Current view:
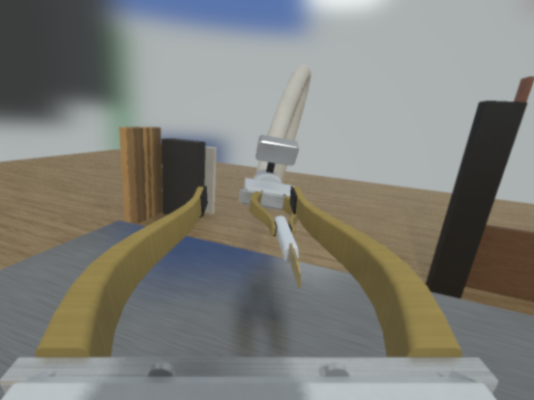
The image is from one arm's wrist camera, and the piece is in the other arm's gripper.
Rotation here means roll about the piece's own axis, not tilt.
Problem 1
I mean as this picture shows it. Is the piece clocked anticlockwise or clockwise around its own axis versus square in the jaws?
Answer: anticlockwise

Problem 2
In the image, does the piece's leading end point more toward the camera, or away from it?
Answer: toward

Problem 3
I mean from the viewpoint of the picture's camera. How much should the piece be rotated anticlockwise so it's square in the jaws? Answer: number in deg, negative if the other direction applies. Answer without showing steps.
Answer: -15.8
